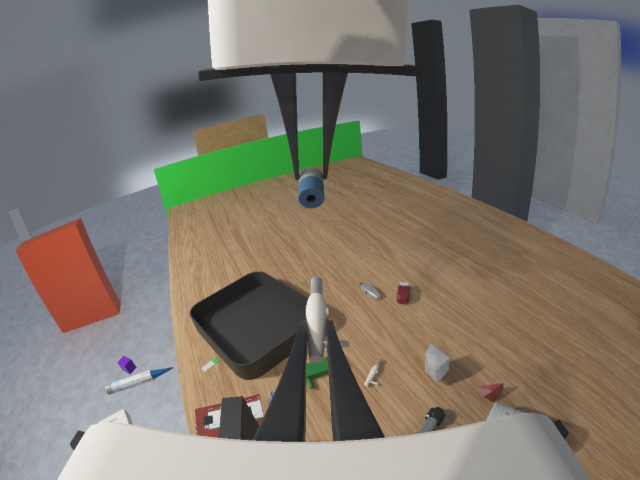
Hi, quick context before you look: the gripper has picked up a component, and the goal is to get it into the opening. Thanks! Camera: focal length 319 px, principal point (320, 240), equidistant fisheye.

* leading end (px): (316, 279)
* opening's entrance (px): (311, 198)
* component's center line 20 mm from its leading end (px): (316, 312)
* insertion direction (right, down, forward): [-0.03, -0.72, 0.70]
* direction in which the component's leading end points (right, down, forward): [0.00, -0.57, 0.82]
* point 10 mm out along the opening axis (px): (311, 209)
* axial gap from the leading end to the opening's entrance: 63.0 mm

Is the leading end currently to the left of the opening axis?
no

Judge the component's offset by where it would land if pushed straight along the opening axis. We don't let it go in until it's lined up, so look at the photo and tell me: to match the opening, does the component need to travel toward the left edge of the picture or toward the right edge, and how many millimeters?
Toward the left edge, 2.1 mm

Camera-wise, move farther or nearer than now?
Farther

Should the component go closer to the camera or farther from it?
Farther

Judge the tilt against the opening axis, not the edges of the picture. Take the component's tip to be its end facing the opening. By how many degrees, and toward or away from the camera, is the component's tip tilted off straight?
11.0 degrees, away from the camera.

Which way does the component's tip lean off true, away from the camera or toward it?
Away
